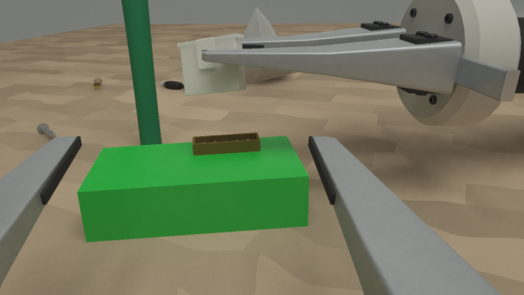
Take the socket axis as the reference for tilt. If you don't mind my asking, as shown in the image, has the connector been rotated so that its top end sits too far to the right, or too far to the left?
Its top end sits 3° too far to the left.
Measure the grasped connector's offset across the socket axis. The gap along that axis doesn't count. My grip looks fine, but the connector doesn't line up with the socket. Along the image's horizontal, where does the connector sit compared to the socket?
To the left of it.
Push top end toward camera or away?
toward
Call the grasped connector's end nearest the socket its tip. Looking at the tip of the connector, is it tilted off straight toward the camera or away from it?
Toward
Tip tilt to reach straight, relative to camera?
14° away from the camera.
